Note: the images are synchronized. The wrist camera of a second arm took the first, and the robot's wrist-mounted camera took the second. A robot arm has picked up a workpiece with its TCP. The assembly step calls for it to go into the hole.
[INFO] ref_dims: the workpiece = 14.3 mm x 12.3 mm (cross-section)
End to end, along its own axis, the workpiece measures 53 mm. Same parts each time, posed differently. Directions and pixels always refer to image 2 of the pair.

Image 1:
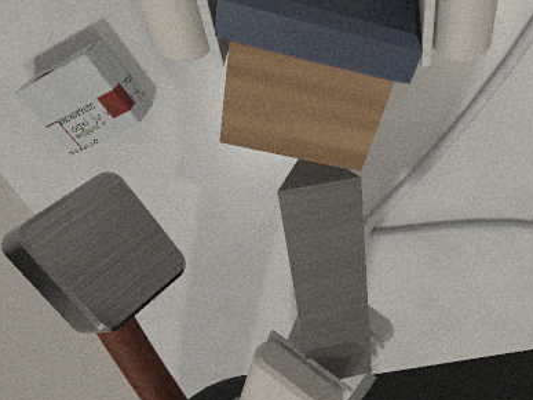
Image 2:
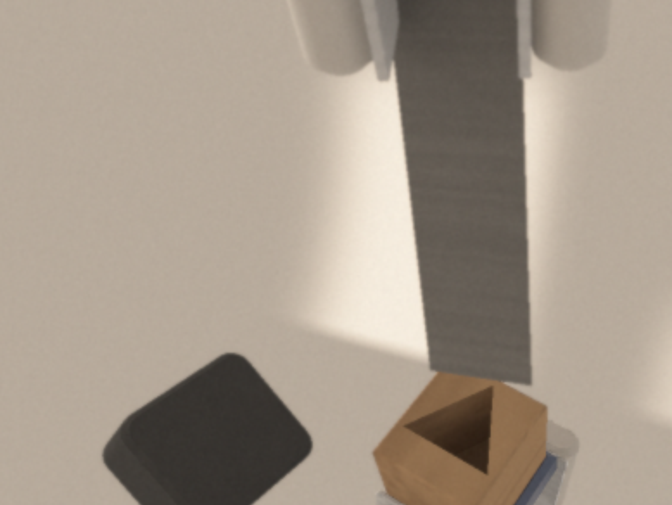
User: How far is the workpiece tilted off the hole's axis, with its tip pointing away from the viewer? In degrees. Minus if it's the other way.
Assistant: -21.4
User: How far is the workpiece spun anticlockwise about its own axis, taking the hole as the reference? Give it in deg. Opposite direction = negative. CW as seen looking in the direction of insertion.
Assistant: 15.8
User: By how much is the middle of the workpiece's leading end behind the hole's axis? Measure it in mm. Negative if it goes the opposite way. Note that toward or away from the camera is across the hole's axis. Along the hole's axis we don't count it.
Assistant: 3
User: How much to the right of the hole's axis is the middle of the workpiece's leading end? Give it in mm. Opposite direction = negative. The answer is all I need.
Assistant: 5
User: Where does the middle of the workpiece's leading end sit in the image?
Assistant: (489, 360)
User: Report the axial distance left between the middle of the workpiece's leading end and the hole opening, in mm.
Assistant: 13

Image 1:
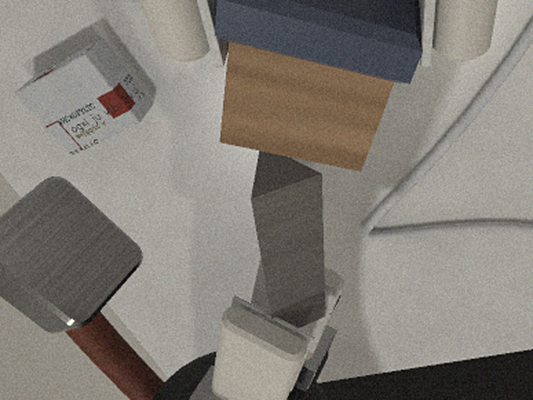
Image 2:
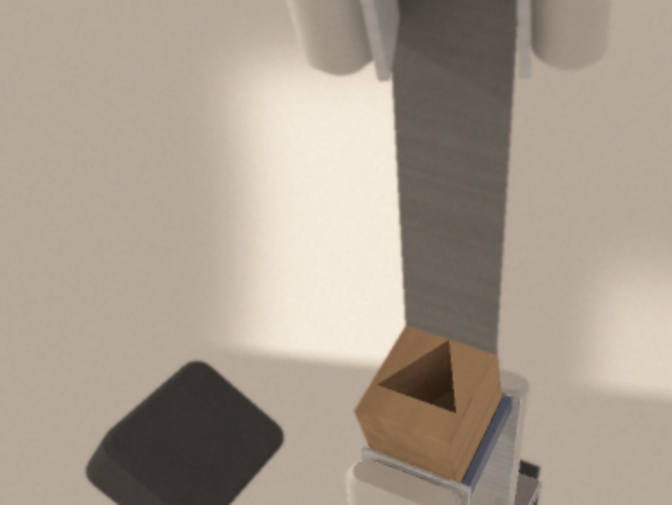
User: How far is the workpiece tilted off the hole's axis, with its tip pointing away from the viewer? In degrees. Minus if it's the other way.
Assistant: -10.4
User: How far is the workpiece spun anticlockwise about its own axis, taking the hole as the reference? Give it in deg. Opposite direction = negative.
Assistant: 0.4
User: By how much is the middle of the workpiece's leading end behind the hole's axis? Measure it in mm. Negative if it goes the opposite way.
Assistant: -6
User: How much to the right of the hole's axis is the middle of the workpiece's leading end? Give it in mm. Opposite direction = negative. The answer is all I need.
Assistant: 7
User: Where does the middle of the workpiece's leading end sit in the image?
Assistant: (462, 322)
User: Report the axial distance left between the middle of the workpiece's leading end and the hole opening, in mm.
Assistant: 22

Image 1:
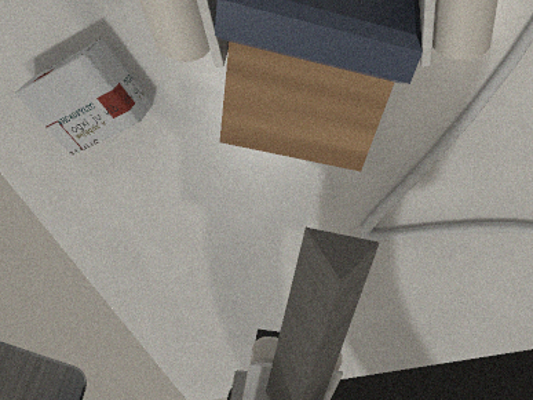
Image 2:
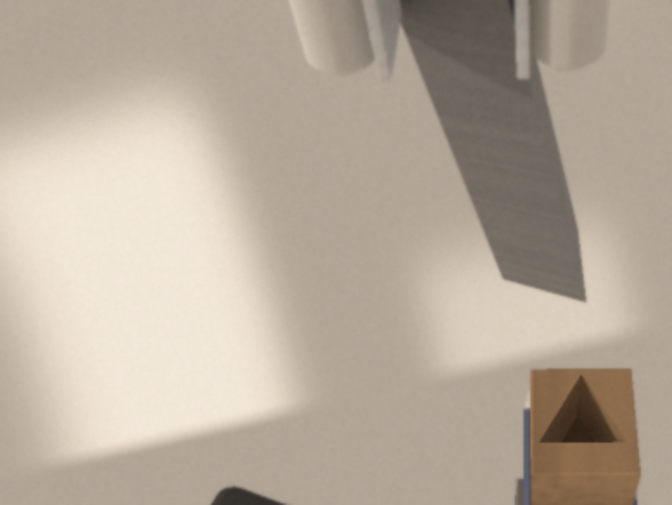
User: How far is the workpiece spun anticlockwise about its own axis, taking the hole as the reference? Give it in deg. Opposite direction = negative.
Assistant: -27.3
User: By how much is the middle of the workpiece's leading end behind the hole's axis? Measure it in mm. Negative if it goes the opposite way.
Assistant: 12
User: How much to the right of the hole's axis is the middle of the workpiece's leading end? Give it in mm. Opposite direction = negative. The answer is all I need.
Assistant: -6
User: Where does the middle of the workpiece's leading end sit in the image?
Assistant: (555, 269)
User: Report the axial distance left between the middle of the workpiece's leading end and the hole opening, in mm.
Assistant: 24

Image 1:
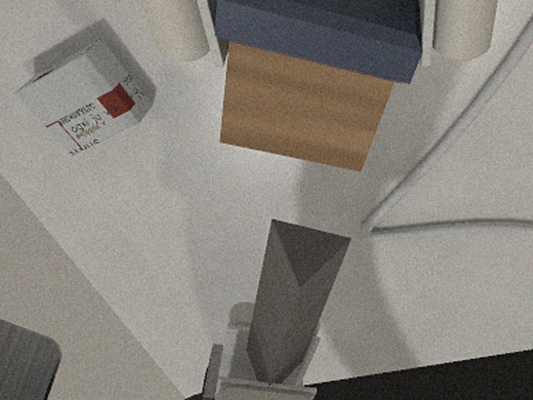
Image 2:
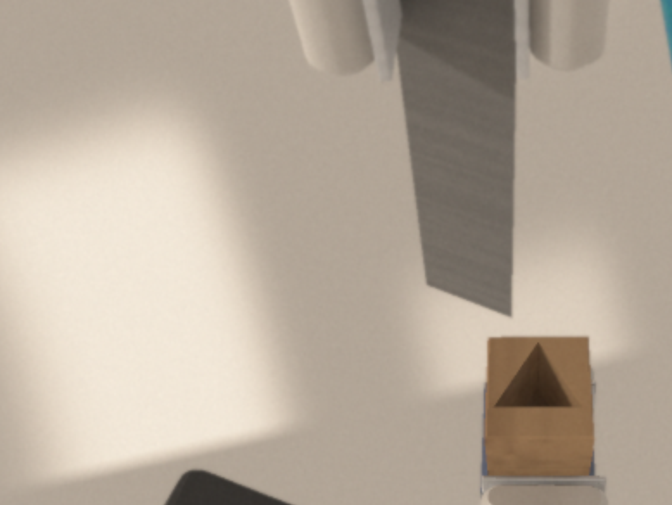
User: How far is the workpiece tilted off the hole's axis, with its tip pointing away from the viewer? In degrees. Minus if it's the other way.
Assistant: -0.8
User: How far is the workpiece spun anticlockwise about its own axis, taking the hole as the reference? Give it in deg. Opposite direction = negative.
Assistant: -24.8
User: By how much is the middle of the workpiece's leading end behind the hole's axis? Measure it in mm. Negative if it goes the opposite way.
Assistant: 6
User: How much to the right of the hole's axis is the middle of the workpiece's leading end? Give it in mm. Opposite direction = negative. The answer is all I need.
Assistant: -9
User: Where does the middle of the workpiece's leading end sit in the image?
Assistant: (480, 282)
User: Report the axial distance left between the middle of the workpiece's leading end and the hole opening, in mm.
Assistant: 20

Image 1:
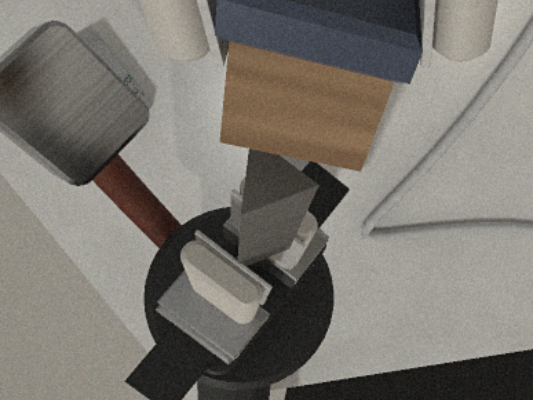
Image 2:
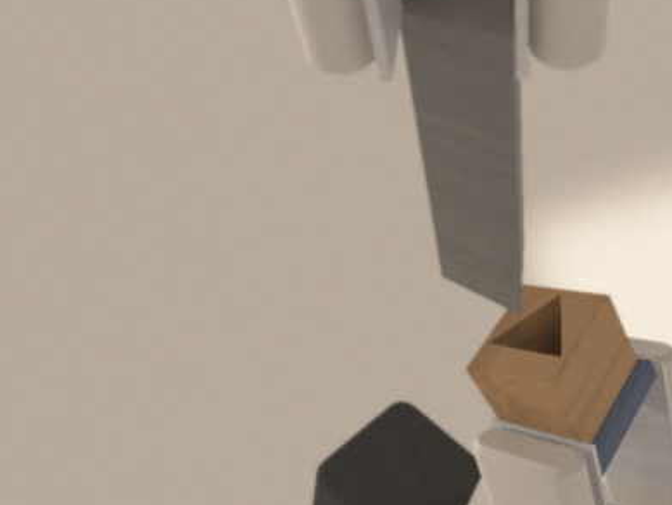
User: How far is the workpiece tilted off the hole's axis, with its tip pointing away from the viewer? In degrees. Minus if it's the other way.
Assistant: 18.3
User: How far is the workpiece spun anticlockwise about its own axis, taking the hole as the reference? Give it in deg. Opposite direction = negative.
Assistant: -2.1
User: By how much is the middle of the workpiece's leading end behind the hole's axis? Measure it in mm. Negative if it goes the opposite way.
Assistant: -1
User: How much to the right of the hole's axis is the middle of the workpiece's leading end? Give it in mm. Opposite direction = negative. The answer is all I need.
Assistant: -2
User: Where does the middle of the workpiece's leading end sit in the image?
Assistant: (495, 277)
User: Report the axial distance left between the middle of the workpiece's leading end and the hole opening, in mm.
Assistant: 14
